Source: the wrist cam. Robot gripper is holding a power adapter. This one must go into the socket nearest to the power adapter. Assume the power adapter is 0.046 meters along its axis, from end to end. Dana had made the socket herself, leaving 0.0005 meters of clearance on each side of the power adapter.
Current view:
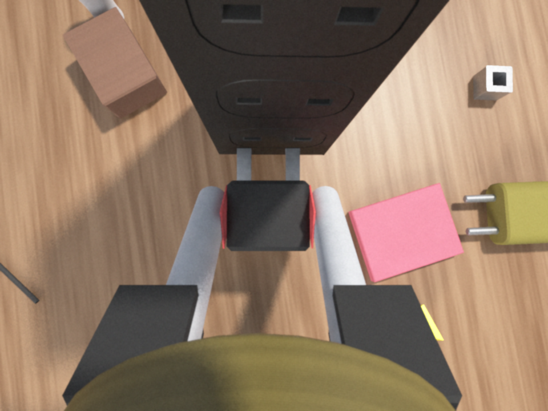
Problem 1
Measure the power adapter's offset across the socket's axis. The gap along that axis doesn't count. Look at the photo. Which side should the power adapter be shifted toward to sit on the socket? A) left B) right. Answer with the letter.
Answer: B
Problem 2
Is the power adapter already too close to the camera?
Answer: No
